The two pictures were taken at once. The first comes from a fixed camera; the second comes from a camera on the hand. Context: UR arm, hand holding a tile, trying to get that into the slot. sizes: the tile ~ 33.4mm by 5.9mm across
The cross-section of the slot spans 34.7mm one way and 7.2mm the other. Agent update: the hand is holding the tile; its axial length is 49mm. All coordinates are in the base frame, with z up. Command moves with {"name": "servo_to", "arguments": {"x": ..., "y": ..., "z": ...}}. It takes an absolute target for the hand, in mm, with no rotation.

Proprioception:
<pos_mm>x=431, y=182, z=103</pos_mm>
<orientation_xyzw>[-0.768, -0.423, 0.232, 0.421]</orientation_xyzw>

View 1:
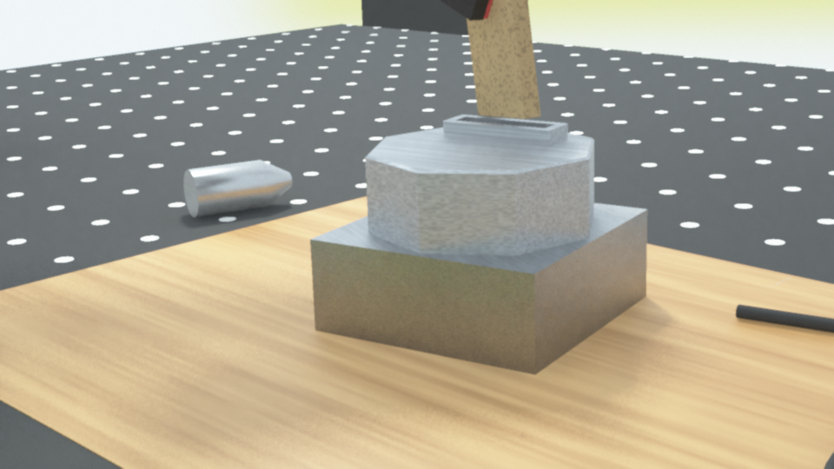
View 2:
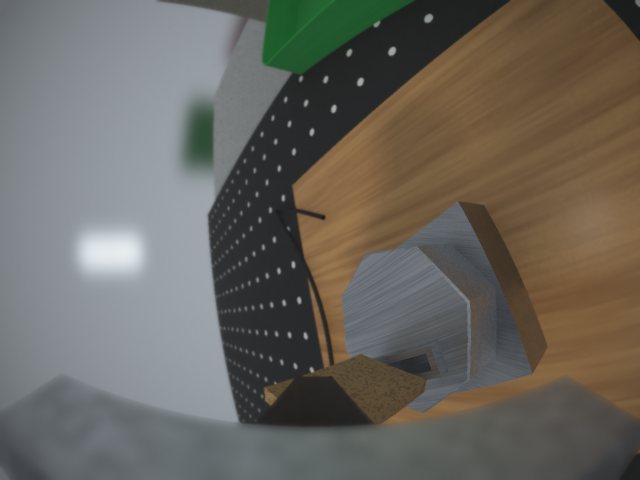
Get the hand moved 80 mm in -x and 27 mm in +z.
{"name": "servo_to", "arguments": {"x": 351, "y": 182, "z": 130}}
